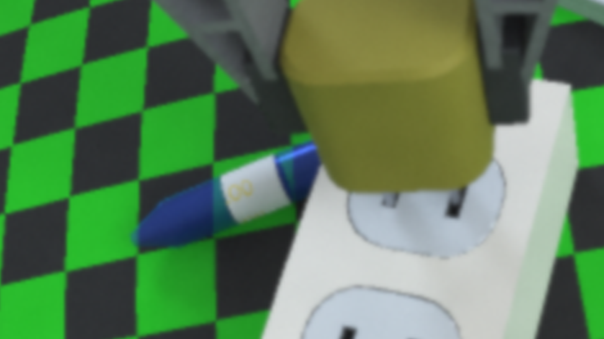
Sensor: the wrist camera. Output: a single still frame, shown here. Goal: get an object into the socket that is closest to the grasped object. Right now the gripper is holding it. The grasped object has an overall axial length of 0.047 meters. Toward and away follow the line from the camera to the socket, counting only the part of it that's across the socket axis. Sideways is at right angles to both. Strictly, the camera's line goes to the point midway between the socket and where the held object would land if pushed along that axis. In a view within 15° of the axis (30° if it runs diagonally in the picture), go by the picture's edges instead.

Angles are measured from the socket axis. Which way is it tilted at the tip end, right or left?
left
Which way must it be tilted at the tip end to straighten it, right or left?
right
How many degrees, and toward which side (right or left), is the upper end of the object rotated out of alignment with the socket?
4° to the right
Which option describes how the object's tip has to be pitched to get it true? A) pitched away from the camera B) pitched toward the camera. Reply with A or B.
A
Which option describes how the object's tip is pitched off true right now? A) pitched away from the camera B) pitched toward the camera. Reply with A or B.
B
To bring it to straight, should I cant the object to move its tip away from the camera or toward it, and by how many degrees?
Tip away from the camera, 6°
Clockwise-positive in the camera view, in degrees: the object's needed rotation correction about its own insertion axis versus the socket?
13°
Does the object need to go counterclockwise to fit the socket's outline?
No
